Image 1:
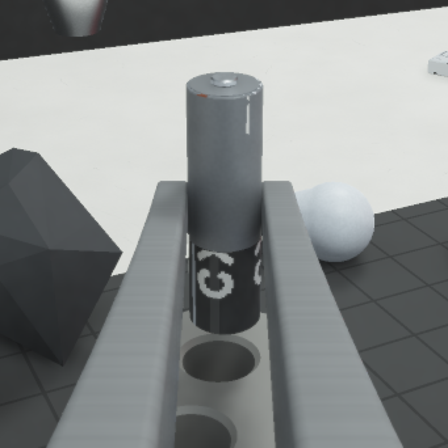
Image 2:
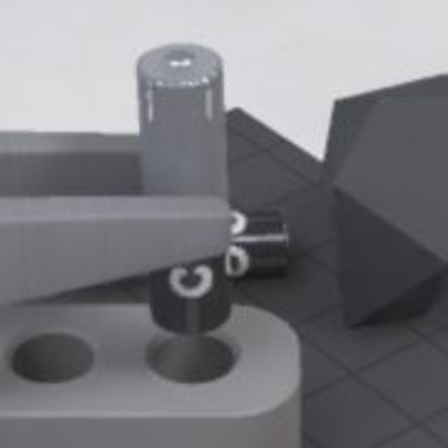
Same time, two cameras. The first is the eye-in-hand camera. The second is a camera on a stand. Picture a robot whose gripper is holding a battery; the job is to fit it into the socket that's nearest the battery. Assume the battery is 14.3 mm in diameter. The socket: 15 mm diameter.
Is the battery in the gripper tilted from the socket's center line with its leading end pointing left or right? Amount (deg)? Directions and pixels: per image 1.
0°

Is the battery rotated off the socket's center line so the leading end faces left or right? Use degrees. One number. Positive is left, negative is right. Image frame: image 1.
0

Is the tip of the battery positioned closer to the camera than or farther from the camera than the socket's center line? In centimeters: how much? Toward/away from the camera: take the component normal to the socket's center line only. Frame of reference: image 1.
Closer, 0.04 cm
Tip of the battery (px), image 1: (224, 315)
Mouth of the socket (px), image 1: (218, 356)
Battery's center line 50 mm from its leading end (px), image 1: (224, 83)
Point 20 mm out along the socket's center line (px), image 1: (218, 271)
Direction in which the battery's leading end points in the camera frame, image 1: [0.00, 0.94, 0.35]
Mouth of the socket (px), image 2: (192, 353)
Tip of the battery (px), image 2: (190, 312)
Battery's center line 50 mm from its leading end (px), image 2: (179, 62)
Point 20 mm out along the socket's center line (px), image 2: (190, 260)
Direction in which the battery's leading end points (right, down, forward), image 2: [0.05, 0.88, 0.48]
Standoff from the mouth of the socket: 1.00 cm
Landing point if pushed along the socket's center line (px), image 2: (191, 358)
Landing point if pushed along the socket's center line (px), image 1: (224, 357)
